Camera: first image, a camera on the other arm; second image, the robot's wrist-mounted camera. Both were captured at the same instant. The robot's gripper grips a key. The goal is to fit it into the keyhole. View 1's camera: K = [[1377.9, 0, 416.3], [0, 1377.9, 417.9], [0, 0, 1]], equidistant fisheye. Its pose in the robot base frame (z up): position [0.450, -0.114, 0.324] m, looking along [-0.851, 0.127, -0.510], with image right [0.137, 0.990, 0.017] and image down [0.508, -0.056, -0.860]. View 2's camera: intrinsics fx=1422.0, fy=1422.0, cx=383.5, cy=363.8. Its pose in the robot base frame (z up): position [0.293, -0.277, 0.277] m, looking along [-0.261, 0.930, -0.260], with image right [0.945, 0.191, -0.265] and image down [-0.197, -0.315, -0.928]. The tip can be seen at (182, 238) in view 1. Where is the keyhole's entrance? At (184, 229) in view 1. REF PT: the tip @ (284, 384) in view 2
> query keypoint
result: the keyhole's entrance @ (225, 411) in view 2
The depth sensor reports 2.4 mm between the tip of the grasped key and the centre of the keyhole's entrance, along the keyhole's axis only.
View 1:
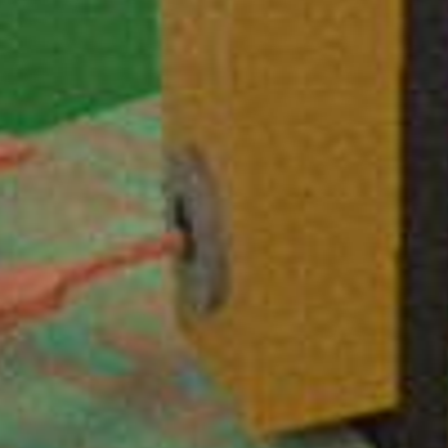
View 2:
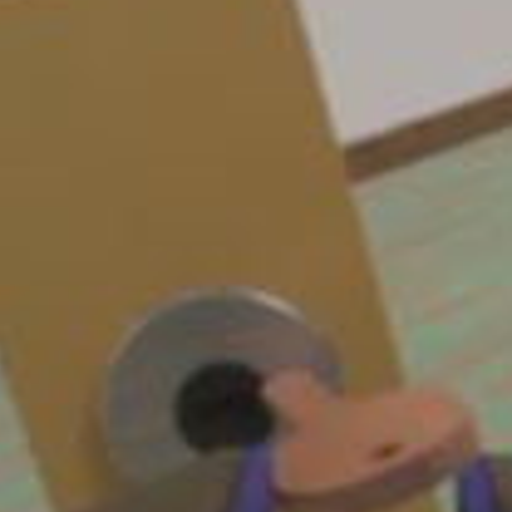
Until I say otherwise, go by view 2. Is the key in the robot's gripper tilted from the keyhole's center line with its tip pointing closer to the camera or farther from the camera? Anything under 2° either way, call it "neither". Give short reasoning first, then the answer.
Tip at (284, 384)
30 mm back along its center line: (359, 443)
If it were straight, that would be at (290, 463)
The difference has a component of 16.7 px closer to the camera
At about 9.59 px/mm, that's 16.7 / 9.59 = 1.7 mm
Its tail end leans asin(1.7 / 30) = 3° that way, so its tip points farther from the camera
So: Farther
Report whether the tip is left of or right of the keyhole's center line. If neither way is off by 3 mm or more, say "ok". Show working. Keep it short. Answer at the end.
Tip at (284, 384), keyhole at (225, 411)
Gap along the axis ≈ 2.4 mm
Pushed straight in, it lands at (283, 379)
Its miss has a component of 58.0 px right
Scale that way ≈ 8.28 px/mm
Offset = 58.0 / 8.28 = 7.0 mm
So: Right
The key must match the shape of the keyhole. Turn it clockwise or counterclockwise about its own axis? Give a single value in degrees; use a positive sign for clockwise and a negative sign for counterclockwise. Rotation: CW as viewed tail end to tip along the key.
5
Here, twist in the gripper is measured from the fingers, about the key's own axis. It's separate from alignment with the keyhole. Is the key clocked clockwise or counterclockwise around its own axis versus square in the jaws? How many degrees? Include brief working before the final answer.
Across its tip, its midline runs from (276, 388) to (291, 381)
Square in the fingers, that would run from (276, 385) to (292, 384)
So it's rolled about 21° counterclockwise
So: Counterclockwise, 21°
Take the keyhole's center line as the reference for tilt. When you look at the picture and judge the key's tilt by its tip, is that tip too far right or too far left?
The tip is too far left.
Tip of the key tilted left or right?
Left
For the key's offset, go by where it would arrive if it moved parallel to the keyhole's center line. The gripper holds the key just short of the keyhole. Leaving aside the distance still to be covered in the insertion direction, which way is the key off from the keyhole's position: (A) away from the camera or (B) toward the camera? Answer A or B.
B
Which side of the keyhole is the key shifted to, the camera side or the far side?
The camera side, 3.9 mm.
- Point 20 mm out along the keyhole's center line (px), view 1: (71, 249)
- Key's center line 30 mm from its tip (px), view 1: (19, 288)
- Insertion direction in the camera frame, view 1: [0.91, -0.20, 0.36]
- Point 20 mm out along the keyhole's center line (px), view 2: (221, 462)
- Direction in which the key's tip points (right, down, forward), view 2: [-0.32, -0.18, 0.93]
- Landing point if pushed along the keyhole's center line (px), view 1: (196, 236)
